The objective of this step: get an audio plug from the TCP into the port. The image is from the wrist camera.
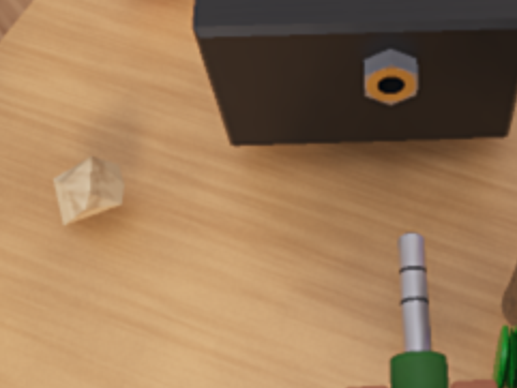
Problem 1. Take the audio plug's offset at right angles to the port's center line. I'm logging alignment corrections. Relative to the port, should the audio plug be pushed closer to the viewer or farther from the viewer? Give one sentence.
It should be pushed closer to the viewer.
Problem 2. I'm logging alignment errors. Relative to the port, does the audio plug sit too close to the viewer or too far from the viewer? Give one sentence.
It sits too far from the viewer.
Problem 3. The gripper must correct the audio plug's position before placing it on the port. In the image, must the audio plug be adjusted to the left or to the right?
To the left
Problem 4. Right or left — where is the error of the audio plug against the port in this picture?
Right
